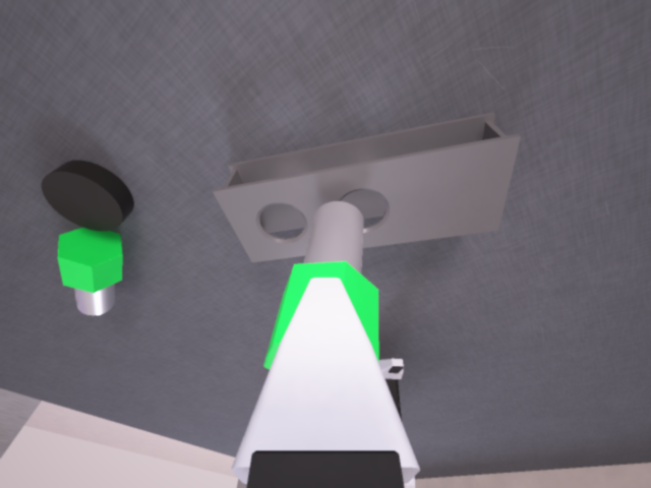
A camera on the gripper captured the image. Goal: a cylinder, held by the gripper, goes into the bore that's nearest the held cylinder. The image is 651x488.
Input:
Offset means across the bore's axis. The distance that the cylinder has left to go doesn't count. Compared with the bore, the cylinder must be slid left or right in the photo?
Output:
Right
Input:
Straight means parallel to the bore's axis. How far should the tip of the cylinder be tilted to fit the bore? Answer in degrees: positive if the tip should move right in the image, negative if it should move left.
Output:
-5°
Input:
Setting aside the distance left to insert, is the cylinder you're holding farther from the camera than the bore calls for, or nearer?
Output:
Nearer
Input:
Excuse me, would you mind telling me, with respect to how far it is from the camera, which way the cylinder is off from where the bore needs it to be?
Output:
Too near the camera
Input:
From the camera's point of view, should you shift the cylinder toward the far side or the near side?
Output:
The far side
